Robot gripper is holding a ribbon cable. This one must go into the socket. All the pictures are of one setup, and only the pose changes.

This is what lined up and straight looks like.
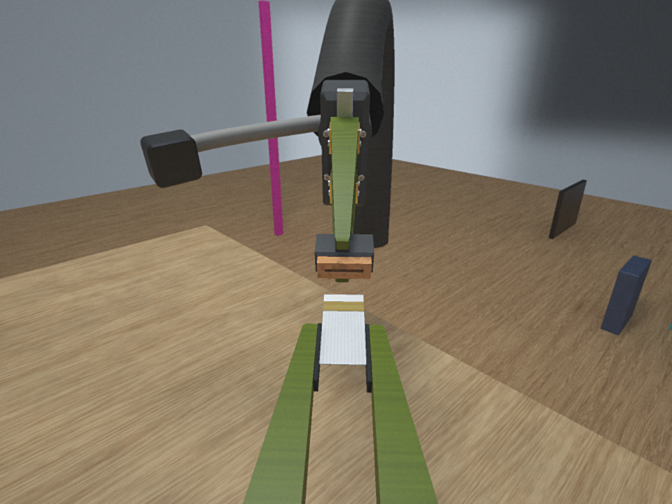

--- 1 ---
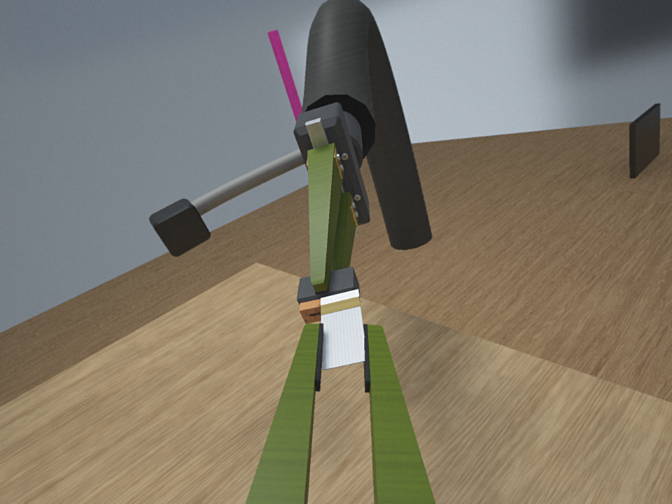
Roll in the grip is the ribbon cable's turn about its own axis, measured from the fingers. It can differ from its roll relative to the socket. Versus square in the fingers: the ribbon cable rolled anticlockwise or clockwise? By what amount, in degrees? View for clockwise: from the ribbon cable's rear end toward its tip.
16° anticlockwise
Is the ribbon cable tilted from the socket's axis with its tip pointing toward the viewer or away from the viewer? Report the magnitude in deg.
2° toward
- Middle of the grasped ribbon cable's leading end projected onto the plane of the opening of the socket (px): x=339, y=287
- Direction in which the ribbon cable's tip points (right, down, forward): [-0.04, -0.61, 0.79]
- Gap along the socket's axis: 4.8 mm

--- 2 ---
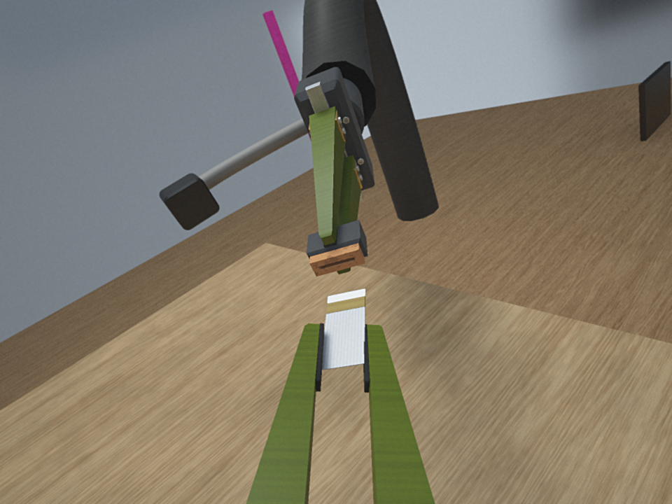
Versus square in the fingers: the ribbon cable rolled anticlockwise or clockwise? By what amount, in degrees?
20° anticlockwise
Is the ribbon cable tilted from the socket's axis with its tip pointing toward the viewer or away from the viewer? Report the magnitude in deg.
2° toward
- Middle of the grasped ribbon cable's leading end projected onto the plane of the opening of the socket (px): x=346, y=258
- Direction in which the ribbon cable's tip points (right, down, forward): [0.07, -0.65, 0.76]
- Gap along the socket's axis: 24.0 mm

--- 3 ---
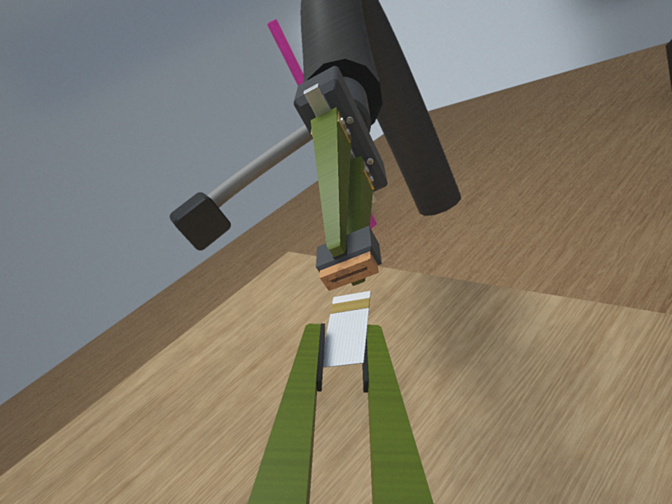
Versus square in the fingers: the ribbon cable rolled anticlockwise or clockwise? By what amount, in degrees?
20° anticlockwise
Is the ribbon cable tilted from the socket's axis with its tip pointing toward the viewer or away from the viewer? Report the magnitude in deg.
1° away
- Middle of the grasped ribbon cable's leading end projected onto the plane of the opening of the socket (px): x=351, y=278
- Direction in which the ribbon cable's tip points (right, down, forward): [0.14, -0.61, 0.78]
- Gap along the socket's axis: 10.2 mm

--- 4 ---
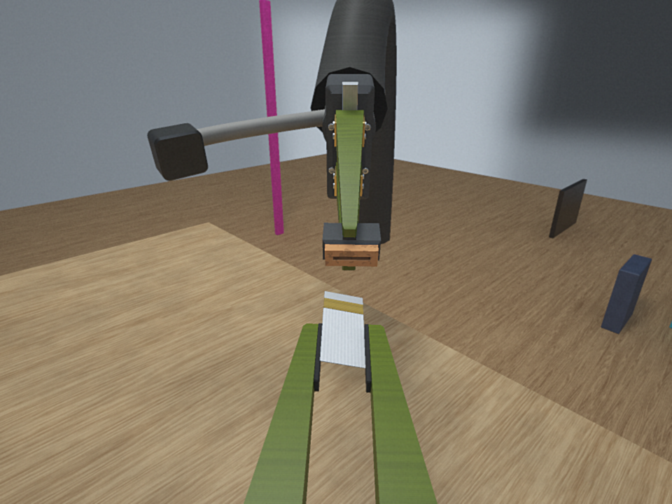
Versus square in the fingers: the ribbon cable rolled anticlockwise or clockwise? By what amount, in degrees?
13° clockwise
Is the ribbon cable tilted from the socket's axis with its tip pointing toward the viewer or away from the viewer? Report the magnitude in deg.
0°
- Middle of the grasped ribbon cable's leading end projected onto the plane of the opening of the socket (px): x=344, y=263
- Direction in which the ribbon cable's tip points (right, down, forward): [0.02, -0.59, 0.81]
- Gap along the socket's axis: 22.8 mm
